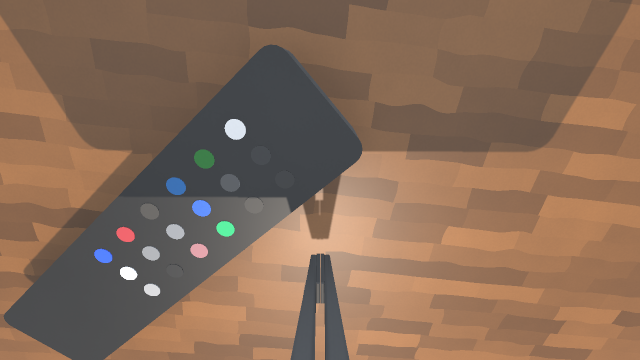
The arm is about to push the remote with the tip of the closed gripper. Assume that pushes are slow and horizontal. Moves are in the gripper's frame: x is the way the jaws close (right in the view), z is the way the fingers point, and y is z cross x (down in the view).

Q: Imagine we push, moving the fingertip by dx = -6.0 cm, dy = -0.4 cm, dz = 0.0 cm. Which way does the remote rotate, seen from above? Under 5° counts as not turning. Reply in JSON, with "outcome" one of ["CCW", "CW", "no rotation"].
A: {"outcome": "no rotation"}

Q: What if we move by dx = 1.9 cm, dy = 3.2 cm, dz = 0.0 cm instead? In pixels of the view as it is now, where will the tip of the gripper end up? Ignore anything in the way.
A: (359, 315)

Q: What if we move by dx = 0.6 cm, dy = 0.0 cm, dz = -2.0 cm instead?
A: (337, 298)
